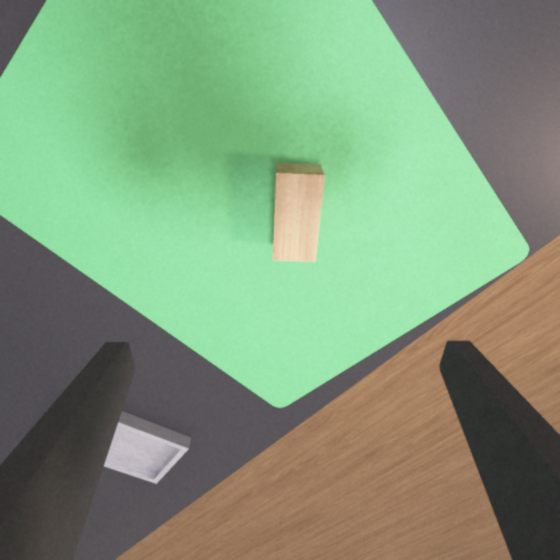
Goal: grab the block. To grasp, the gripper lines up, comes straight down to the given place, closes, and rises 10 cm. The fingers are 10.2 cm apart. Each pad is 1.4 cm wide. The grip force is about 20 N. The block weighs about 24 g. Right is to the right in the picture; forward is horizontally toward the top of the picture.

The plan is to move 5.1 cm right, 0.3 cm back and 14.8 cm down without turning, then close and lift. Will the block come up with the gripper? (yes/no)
no

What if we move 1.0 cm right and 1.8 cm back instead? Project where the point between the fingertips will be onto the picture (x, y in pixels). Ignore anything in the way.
[316, 390]

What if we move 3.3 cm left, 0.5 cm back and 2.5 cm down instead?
[201, 319]

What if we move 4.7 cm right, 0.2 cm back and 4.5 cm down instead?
[394, 283]

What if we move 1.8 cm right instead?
[342, 353]
